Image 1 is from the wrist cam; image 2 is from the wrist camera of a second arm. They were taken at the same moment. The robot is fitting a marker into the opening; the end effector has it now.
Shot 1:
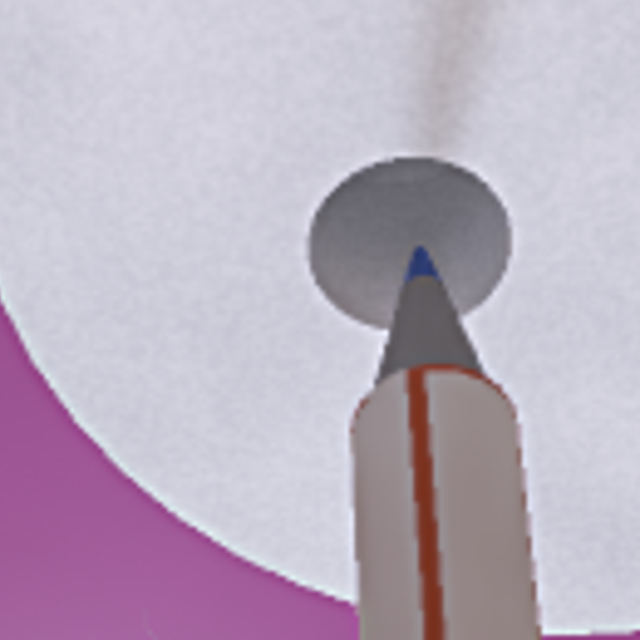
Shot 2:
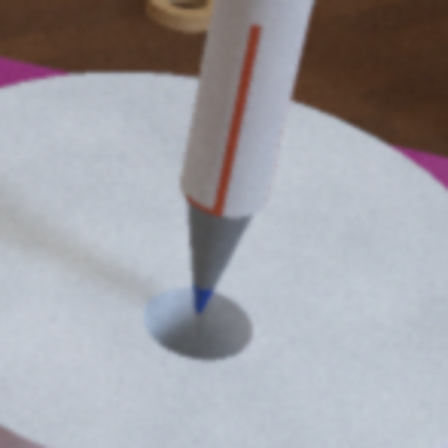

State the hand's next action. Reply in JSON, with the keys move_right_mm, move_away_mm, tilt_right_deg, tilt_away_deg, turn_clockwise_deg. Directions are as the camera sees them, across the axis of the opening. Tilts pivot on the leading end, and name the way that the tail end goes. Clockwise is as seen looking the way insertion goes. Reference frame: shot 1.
{"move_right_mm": -0.8, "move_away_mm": 0.5, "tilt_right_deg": 0, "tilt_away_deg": 0, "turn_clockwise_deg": 0}
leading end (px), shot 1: [420, 253]
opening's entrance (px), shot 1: [409, 247]
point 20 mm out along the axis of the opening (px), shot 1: [421, 404]
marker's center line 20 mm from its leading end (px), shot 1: [432, 412]
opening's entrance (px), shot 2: [198, 322]
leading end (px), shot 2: [198, 310]
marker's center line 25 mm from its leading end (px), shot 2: [226, 175]
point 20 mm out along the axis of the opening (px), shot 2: [220, 216]
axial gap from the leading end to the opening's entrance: 1.6 mm
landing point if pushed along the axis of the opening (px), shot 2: [196, 318]
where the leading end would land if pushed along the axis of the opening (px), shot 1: [419, 241]
